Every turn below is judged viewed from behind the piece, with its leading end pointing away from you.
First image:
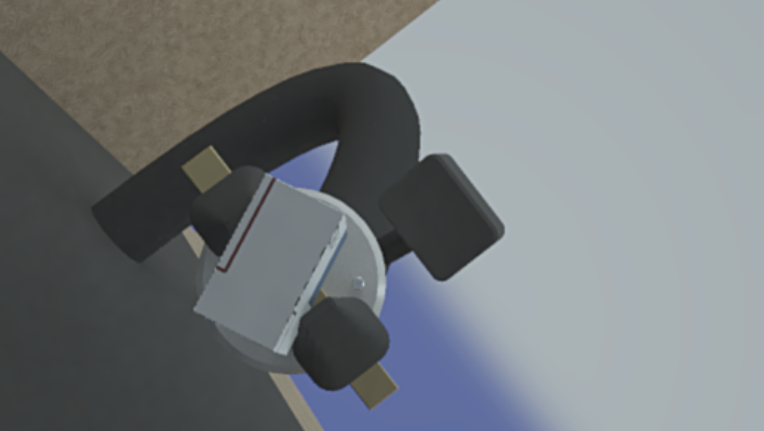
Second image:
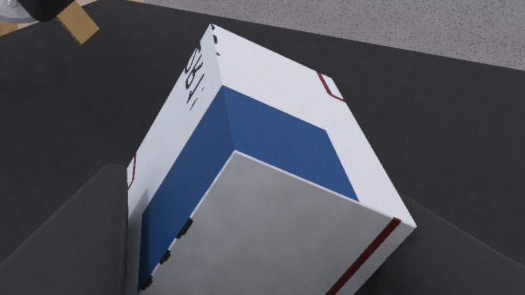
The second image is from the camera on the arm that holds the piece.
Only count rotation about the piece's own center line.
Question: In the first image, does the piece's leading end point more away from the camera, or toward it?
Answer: Toward
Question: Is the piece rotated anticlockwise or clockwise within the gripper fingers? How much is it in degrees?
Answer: Clockwise, 25°
